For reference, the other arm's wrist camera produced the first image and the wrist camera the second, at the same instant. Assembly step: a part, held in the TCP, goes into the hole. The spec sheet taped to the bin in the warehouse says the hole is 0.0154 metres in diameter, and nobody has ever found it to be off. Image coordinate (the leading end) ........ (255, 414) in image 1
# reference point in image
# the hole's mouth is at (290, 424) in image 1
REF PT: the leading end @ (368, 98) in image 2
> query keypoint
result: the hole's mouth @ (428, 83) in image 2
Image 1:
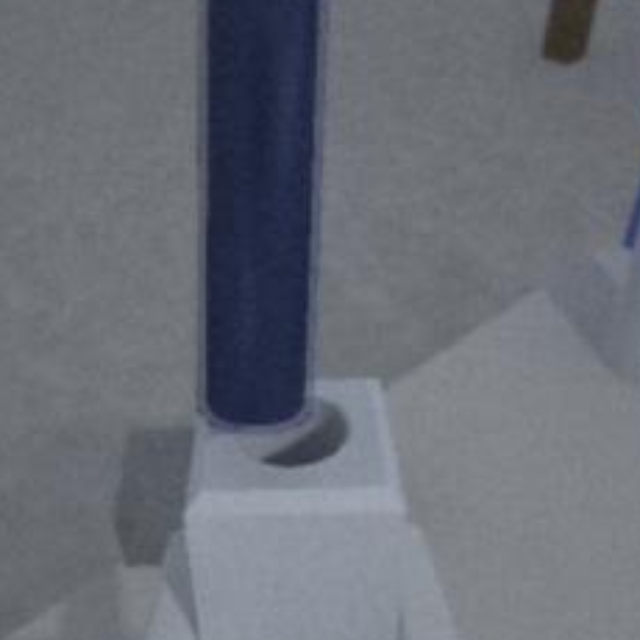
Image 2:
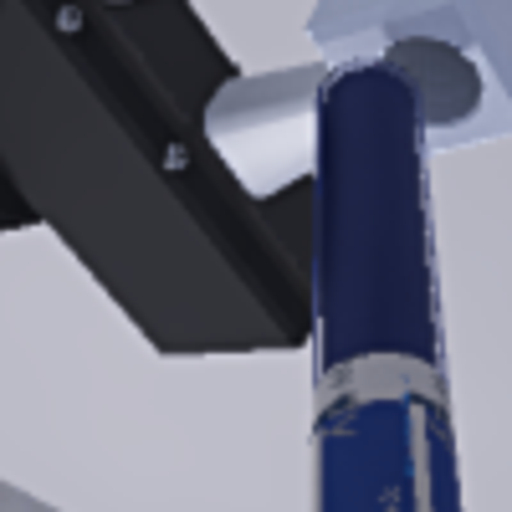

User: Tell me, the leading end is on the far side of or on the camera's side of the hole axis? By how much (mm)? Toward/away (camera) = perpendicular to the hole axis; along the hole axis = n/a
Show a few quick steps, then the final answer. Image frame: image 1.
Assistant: Image 1: leading end at (255, 414), hole at (290, 424)
Image 2: leading end at (368, 98), hole at (428, 83)
Let g be the gap along the axis, d the offset away from image 1's camera, and s the offset to the right in image 1
s ≈ -4.7 mm
In image 1 it looks 1.4 mm out along the axis: 0.76 g + 0.64 d + 0.02 s = 1.4
In image 2 it looks 4.8 mm out along the axis: 0.66 g - 0.54 d + 0.52 s = 4.8
Solving: g = 6.5 mm, d = -5.4 mm
=> camera's side, 5.4 mm
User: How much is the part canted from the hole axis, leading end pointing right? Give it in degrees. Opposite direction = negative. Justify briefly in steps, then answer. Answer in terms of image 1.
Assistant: Leading end at (255, 414)
30 mm back along its center line: (260, 175)
If it were straight, that would be at (242, 193)
The difference has a component of 17.5 px right
At about 8.89 px/mm, that's 17.5 / 8.89 = 2.0 mm
Its back end leans asin(2.0 / 30) = 4° that way, so its leading end points left
=> -4
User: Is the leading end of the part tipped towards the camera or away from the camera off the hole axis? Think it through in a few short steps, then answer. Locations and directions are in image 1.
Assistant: If it were straight, the part would be seen about 51° from end-on
It's seen about 68° from end-on
Its back end leans 68 - 51 = 17° away from the camera, so its leading end points towards the camera
=> towards
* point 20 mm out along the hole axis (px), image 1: (287, 299)
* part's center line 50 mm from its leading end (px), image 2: (379, 356)
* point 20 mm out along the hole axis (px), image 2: (393, 177)
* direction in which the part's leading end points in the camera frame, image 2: [-0.02, -0.60, 0.80]
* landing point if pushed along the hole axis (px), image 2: (380, 69)
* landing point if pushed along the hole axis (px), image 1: (257, 453)
